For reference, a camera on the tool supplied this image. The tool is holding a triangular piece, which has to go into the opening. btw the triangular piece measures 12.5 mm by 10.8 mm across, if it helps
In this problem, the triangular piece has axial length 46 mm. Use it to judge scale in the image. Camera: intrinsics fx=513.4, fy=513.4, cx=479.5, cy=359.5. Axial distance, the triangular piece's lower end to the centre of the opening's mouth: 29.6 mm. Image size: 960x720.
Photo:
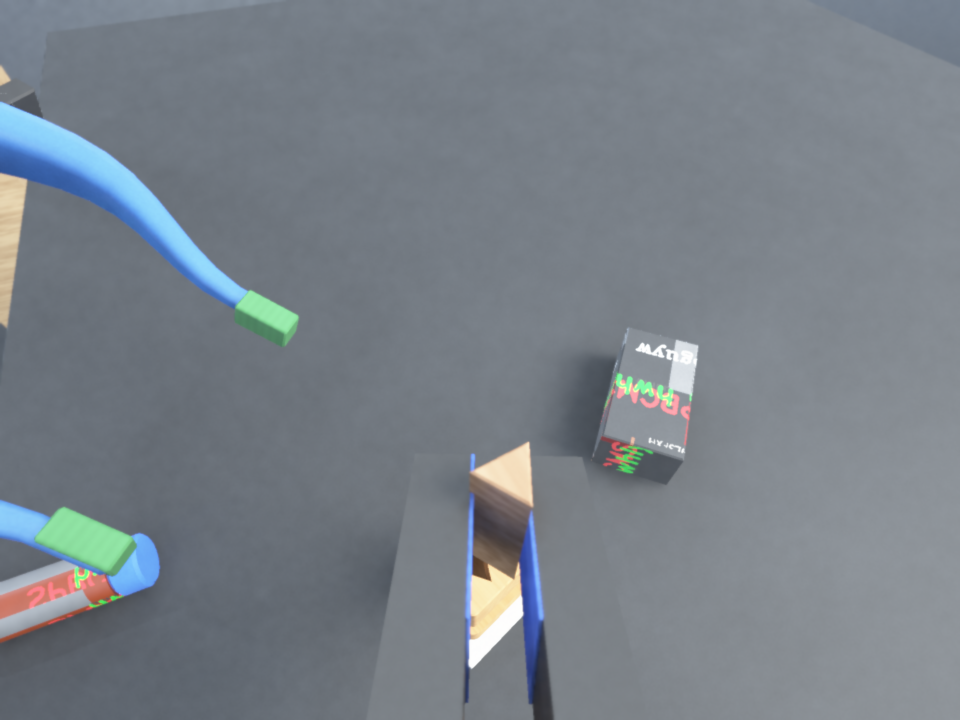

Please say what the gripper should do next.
Roll the triangular piece 13 degrees anticlockwise, as seen from its top. Shift the triangular piece 7 mm to the left and 6 mm further from the camera. Then guide it straight in.
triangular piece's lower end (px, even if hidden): (498, 553)
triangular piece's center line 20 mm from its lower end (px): (502, 524)
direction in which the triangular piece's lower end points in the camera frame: [-0.02, 0.61, 0.79]
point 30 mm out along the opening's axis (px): (474, 525)
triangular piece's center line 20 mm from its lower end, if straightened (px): (502, 524)
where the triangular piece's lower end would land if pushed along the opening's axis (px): (494, 585)
